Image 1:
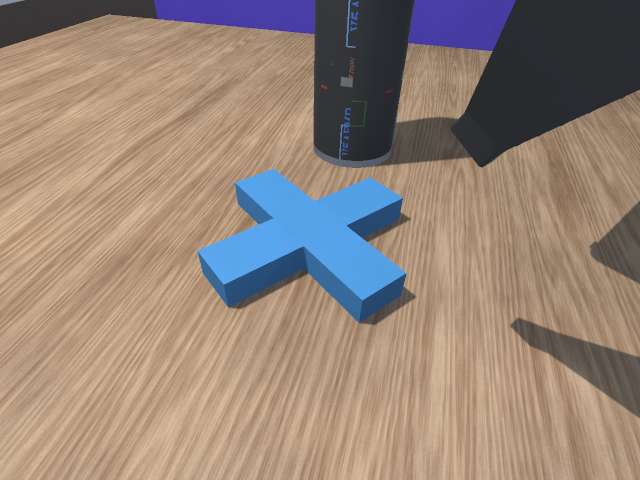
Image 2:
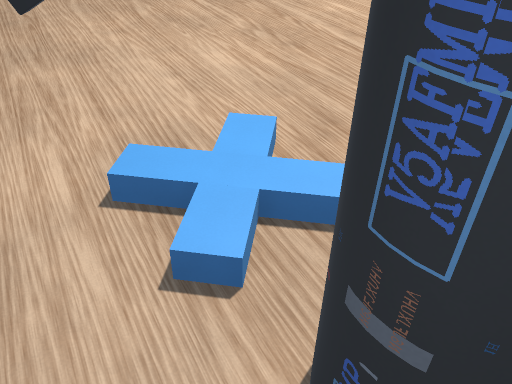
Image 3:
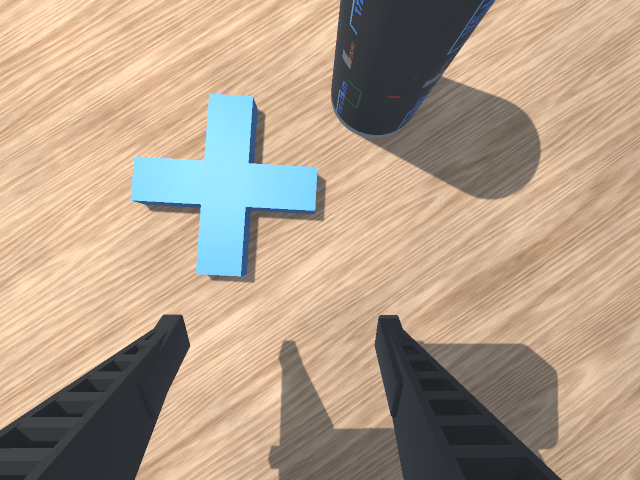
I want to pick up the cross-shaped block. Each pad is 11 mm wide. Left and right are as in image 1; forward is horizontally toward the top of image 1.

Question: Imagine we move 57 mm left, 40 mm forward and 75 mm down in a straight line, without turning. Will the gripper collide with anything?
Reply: Yes.
